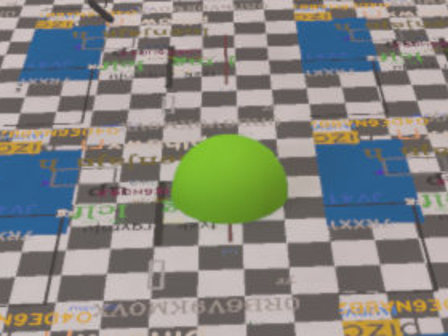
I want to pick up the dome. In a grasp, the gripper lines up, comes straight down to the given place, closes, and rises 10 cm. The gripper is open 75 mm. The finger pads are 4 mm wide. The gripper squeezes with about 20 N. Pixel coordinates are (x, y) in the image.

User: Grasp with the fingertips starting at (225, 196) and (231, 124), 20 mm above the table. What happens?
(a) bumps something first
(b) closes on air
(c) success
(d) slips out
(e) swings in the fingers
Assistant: d
